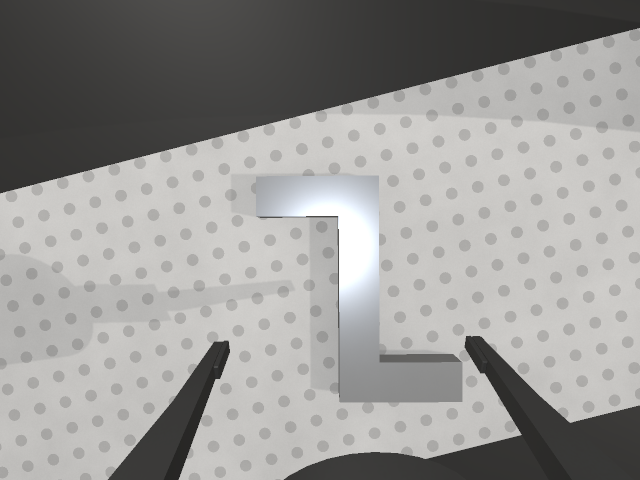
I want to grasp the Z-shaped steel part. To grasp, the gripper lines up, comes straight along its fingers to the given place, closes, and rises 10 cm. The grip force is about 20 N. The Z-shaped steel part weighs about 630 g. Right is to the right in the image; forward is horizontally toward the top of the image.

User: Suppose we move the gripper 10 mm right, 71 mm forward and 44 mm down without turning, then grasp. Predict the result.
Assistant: The fingers miss it, and close on air.
